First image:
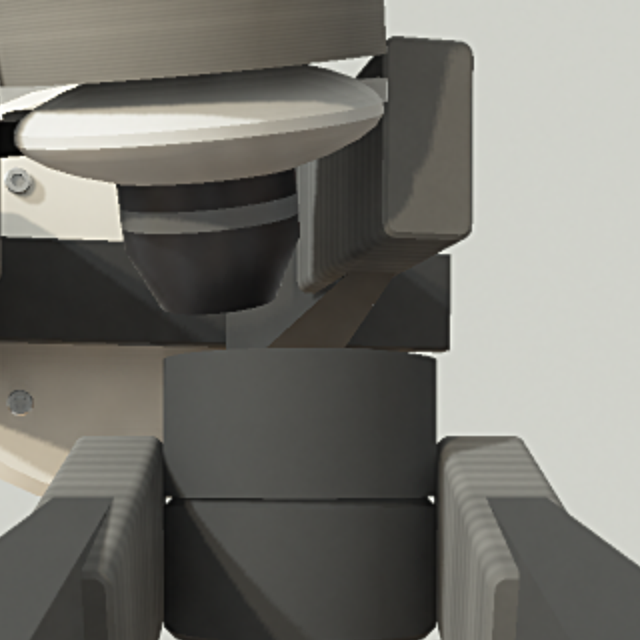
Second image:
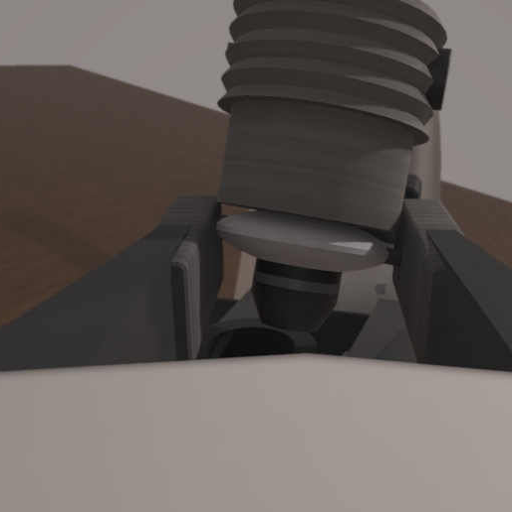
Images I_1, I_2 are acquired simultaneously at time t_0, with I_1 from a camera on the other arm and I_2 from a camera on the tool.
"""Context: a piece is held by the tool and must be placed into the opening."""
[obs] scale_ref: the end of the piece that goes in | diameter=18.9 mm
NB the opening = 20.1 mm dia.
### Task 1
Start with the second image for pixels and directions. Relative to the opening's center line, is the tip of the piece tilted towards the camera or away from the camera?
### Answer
Towards
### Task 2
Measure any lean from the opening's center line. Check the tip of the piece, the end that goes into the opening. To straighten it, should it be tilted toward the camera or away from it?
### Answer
Away from it
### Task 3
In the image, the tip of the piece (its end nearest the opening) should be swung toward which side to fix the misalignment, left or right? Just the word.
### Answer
right
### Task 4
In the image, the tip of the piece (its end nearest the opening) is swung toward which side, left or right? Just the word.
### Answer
left
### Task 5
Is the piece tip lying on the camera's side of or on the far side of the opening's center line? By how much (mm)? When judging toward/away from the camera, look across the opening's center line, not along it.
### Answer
Camera's side, 2 mm
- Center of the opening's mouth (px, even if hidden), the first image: [300, 361]
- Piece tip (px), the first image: [218, 301]
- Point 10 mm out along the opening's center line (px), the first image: [300, 269]
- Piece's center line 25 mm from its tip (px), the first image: [193, 57]
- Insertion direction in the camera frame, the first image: [0.00, 1.00, 0.05]
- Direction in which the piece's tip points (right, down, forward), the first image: [0.08, 0.92, 0.38]
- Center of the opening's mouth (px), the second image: [250, 347]
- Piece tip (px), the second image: [289, 325]
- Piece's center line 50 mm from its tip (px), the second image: [327, 97]
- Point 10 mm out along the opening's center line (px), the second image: [249, 306]
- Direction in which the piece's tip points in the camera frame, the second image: [-0.17, 0.98, 0.06]
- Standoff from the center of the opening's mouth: 6 mm
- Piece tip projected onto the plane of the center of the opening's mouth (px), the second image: [288, 351]
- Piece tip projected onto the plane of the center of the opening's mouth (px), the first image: [219, 361]
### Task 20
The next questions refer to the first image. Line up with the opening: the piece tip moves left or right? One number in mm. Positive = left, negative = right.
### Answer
-9
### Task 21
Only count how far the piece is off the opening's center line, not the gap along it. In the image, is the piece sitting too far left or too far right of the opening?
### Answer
Left
